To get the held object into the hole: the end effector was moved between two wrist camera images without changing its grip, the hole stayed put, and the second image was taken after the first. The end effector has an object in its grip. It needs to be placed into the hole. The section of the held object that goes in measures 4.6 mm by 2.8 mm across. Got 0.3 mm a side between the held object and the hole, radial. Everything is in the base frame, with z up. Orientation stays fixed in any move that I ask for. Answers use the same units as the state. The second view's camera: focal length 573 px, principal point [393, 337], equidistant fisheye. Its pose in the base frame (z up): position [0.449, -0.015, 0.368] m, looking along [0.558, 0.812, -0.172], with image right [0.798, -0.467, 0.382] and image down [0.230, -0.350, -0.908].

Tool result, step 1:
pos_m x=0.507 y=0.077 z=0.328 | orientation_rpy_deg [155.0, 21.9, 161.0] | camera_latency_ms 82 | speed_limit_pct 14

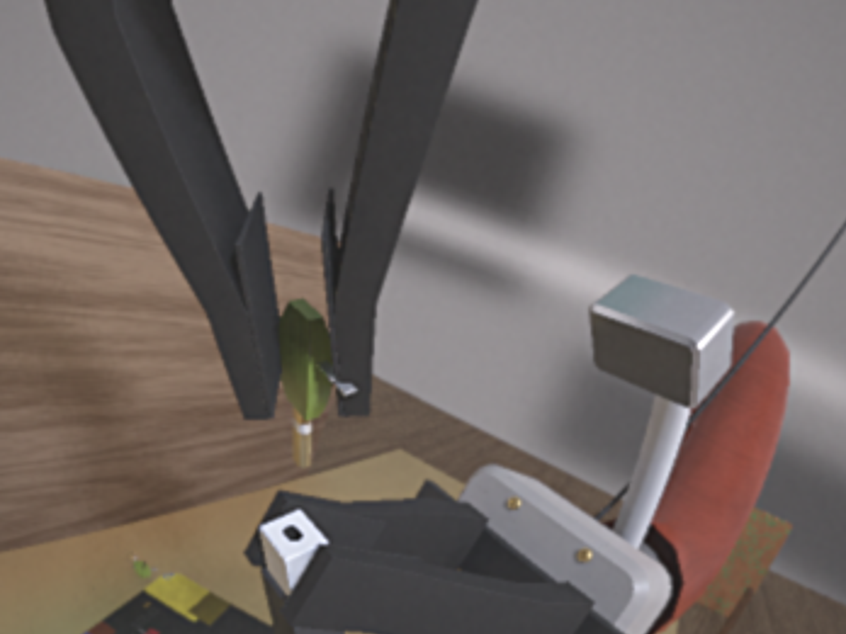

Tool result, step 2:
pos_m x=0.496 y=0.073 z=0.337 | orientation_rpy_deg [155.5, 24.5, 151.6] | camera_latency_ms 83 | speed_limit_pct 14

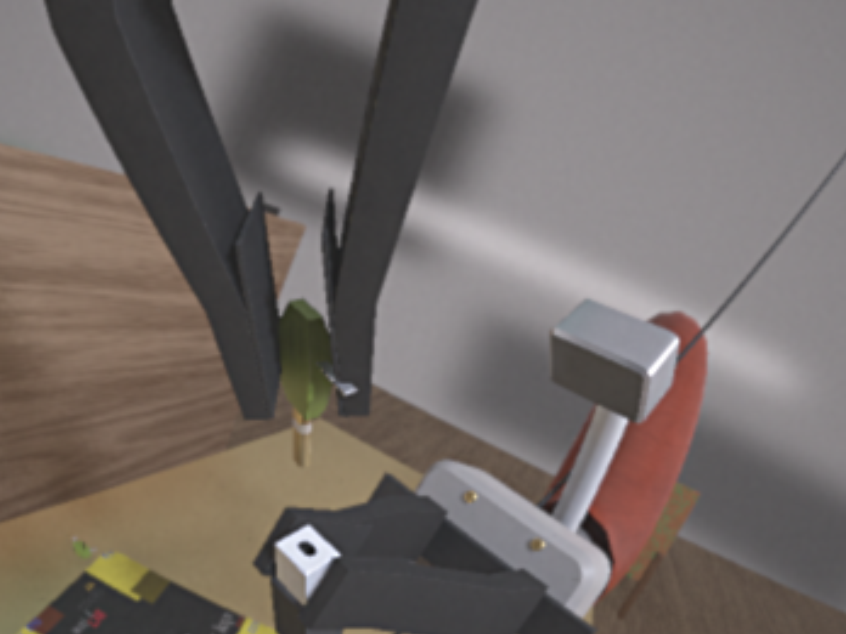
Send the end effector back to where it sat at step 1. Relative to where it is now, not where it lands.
x=0.011 y=0.004 z=-0.009
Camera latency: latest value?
83 ms
